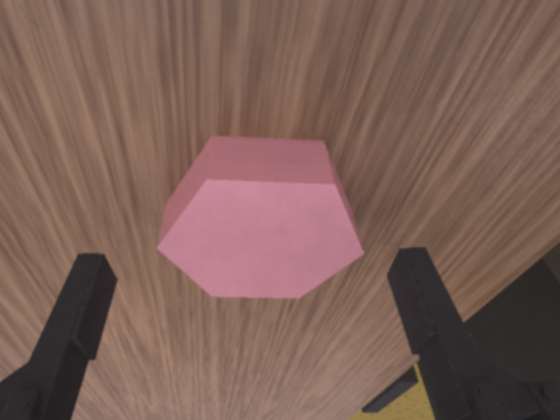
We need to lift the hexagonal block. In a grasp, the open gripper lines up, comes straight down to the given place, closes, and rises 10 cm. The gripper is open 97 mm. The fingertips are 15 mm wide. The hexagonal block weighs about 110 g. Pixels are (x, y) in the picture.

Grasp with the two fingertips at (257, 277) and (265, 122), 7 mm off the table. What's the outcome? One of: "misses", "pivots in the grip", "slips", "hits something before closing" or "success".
success
